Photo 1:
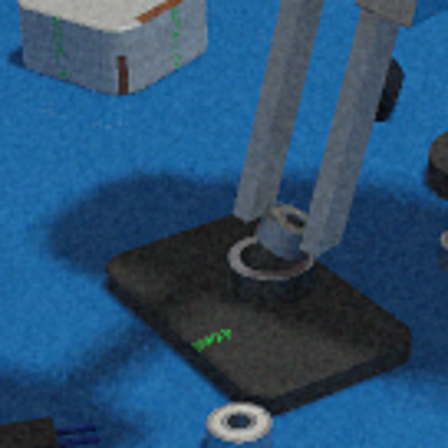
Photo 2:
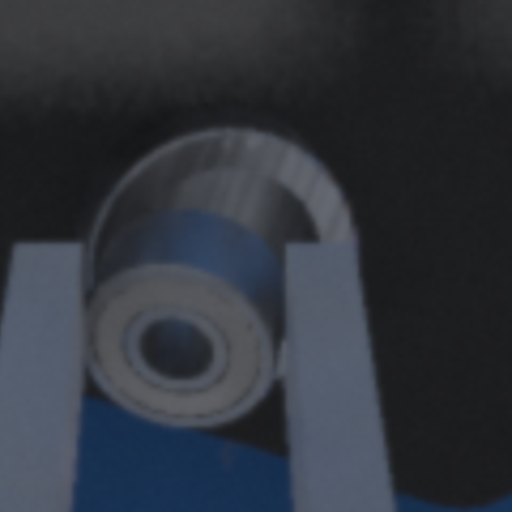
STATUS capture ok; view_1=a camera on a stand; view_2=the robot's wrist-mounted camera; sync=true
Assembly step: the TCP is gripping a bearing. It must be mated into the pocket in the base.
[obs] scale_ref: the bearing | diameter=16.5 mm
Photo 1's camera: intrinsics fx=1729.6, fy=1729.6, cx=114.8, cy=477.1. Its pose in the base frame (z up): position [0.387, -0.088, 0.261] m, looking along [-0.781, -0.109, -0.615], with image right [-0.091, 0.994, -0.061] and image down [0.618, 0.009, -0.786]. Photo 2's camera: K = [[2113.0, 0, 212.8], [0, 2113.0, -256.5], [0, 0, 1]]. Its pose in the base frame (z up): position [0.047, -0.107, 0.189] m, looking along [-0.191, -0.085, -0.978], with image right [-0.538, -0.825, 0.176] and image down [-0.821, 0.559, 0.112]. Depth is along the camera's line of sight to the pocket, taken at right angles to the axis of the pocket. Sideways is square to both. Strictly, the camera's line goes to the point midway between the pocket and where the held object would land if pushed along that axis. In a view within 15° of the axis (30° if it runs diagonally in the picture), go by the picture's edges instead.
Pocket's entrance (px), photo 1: (271, 255)
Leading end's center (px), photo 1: (282, 243)
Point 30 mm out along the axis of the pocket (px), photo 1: (270, 157)
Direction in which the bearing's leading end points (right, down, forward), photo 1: [-0.39, 0.74, 0.55]
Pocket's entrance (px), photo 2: (224, 265)
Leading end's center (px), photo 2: (193, 289)
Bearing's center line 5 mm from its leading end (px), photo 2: (182, 327)
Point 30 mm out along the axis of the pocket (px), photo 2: (299, 409)
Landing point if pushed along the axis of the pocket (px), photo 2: (184, 268)
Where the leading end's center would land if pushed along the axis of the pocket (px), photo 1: (282, 259)
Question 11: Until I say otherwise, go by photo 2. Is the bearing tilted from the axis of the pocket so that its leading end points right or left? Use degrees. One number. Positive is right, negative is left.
25
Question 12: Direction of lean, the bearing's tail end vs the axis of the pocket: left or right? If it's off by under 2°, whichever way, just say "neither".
Left
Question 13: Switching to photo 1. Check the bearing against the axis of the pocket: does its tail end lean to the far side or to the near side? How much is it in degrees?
Far side, 3°
